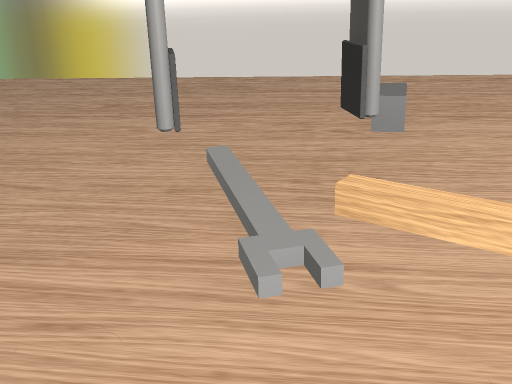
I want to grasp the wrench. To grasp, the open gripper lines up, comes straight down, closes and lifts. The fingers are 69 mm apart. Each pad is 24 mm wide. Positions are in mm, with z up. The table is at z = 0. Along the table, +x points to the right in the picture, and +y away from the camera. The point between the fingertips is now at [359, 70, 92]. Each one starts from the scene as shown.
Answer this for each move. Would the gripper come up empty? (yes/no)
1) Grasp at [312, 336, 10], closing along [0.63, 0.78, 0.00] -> yes
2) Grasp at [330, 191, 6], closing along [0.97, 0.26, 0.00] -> no
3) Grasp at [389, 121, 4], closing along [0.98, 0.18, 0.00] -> yes
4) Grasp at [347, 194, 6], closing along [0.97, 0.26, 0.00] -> no
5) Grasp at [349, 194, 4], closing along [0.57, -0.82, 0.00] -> yes
